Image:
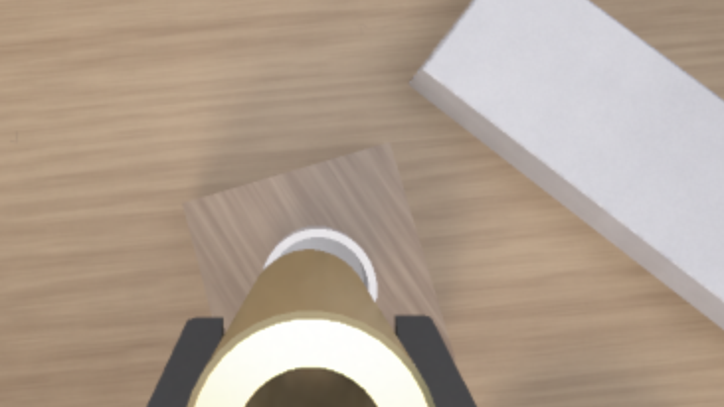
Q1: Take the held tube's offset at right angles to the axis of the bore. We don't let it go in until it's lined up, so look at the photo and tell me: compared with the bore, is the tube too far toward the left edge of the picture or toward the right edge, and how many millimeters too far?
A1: Toward the left edge, 2.5 mm
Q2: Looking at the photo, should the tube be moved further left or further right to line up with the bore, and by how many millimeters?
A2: Further right, 2.5 mm
